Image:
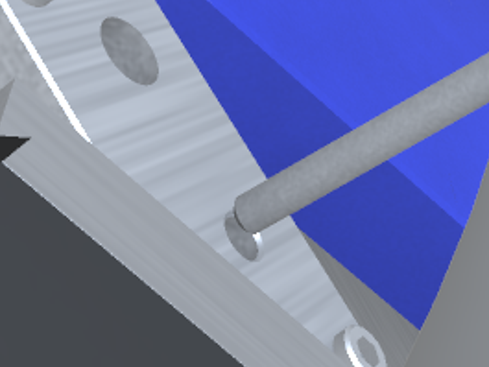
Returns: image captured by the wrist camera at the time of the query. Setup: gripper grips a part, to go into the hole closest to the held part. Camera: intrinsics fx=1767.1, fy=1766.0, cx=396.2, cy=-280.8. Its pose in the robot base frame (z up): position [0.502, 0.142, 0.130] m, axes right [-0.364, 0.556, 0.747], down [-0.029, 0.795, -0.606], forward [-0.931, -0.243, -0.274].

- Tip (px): [242, 217]
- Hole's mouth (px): [244, 236]
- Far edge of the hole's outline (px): [253, 229]
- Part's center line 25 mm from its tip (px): [441, 104]
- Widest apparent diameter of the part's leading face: 28 px
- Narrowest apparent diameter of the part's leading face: 13 px
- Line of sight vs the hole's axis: 60°
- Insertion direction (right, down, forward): [-0.75, 0.61, 0.27]
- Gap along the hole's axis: 0.001 m
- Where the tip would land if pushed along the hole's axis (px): [232, 224]
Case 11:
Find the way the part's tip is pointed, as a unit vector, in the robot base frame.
[0.05, -0.10, -0.99]
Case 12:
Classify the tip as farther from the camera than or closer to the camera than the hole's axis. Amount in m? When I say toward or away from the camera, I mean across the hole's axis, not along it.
Closer, 0.001 m
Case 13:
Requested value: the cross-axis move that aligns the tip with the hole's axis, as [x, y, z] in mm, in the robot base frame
[-0.8, 1.6, 0.0]
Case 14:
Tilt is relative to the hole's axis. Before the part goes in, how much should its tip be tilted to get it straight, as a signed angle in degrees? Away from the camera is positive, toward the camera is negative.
+3°
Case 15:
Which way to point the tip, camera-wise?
Away from the camera.
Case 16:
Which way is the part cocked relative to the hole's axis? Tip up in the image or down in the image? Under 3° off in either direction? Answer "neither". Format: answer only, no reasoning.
Up
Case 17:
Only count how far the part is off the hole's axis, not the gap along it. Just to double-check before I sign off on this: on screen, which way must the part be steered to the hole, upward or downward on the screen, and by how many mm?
Downward, 2 mm
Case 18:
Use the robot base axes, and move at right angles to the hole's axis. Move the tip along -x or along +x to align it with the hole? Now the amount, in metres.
-x, 0.001 m
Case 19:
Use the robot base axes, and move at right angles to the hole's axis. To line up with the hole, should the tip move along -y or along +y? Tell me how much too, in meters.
+y, 0.002 m
